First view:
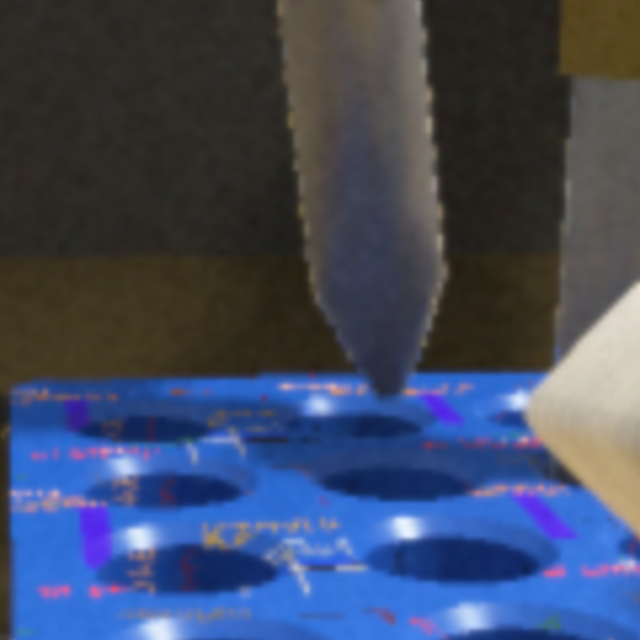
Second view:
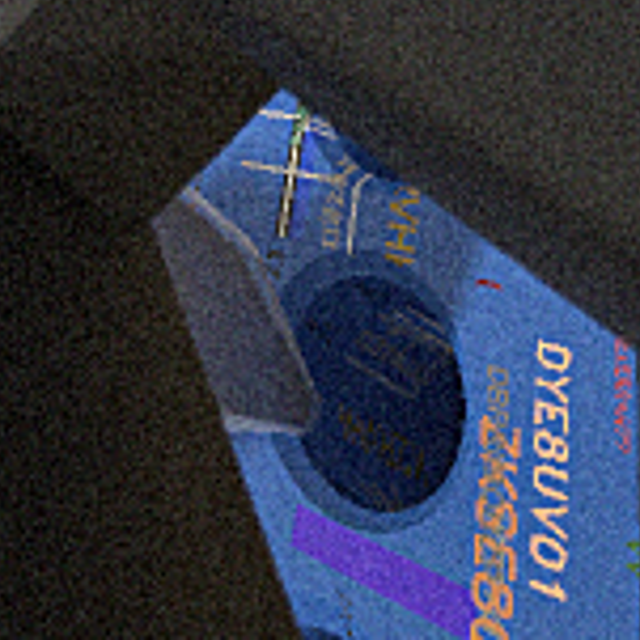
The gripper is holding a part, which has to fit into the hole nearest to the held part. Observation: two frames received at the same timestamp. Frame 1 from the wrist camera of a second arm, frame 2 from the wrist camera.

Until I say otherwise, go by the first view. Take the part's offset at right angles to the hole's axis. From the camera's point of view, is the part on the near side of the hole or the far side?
The near side.
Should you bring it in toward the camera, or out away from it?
Out away from it
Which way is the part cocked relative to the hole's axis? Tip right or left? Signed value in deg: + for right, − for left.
+8
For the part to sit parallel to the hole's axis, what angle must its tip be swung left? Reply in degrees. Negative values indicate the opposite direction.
+8
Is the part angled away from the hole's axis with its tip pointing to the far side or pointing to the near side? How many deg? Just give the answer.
far side, 4°
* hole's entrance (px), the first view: [353, 416]
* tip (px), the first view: [390, 397]
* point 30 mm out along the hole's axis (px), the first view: [359, 211]
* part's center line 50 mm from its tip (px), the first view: [353, 45]
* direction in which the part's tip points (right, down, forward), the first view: [0.12, 0.92, 0.37]
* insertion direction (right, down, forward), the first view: [-0.02, 0.95, 0.31]
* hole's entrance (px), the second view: [357, 378]
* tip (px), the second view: [300, 407]
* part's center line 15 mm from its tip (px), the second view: [205, 327]
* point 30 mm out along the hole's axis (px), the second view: [163, 264]
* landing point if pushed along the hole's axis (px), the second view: [322, 419]
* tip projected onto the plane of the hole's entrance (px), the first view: [389, 421]
